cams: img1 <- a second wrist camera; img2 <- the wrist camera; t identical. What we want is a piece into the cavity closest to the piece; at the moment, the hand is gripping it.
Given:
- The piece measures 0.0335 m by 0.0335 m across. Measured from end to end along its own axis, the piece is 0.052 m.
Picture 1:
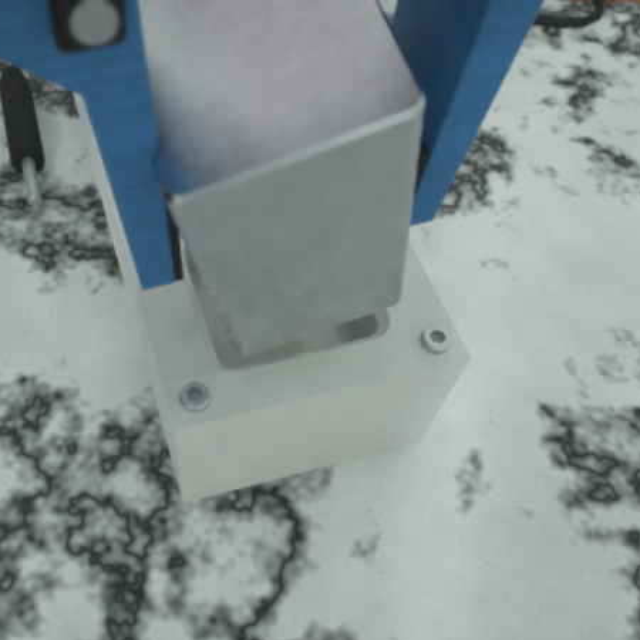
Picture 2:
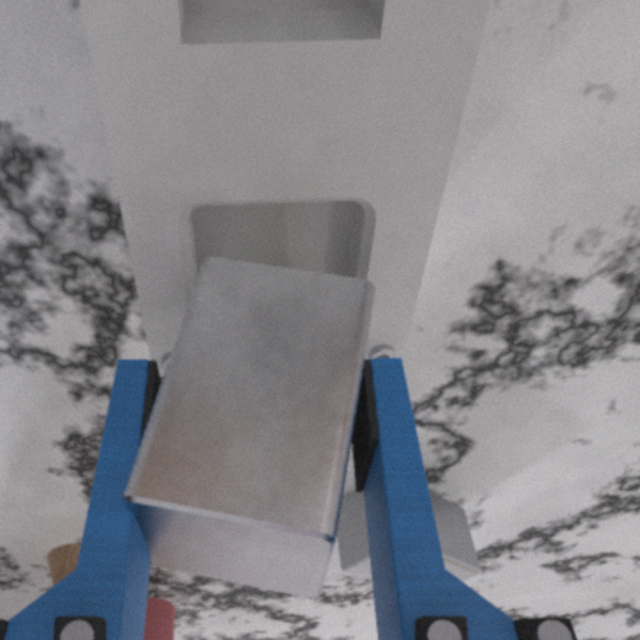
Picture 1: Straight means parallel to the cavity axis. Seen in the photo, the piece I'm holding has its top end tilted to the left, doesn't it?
Yes
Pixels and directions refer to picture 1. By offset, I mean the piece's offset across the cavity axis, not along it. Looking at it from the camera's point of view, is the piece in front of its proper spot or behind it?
front
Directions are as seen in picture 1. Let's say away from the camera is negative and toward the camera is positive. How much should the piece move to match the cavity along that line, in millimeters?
-2.3 mm
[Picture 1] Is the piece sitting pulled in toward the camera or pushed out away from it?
Pulled in toward the camera, 2.3 mm.
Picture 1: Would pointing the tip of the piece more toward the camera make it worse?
No
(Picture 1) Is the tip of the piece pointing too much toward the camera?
No
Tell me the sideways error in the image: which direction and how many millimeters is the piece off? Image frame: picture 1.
Right, 2.7 mm
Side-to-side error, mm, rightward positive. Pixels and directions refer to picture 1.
2.7 mm
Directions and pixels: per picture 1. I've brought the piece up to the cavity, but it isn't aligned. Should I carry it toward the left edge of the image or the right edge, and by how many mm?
The left edge, 2.7 mm
